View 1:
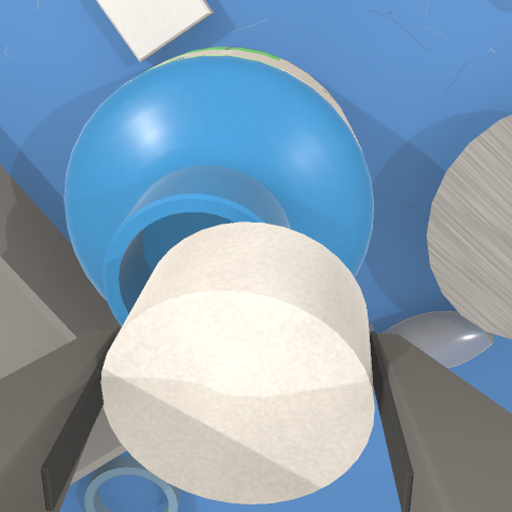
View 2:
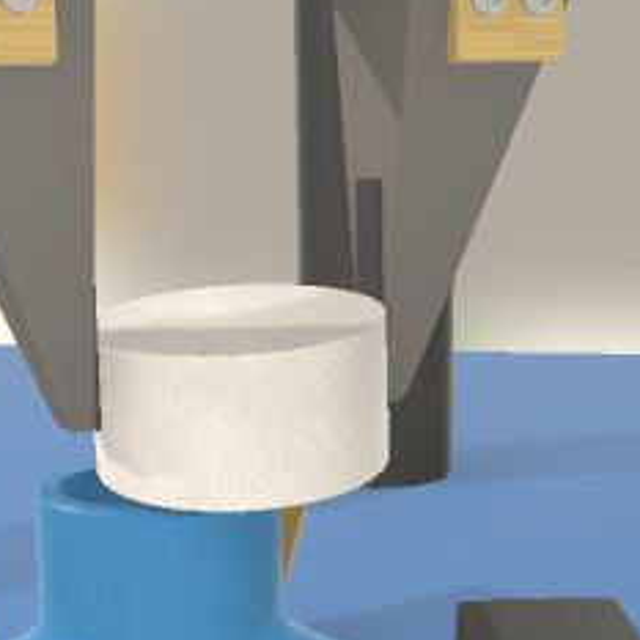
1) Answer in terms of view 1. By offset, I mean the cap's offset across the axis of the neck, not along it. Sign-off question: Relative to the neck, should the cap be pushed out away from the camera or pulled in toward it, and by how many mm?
In toward the camera, 3 mm
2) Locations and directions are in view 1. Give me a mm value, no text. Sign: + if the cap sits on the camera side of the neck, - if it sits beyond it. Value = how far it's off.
-3
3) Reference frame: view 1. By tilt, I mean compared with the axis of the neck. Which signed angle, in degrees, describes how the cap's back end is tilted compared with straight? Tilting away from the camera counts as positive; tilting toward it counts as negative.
+6°
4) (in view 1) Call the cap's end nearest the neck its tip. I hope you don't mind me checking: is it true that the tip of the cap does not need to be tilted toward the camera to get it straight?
Yes
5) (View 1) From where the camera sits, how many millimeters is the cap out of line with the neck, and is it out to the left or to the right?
12 mm, to the right
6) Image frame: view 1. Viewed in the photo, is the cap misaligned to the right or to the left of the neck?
Right
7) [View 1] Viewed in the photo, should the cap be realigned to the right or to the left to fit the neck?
Left
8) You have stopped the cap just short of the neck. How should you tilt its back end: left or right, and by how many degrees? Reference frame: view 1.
Right, 3°
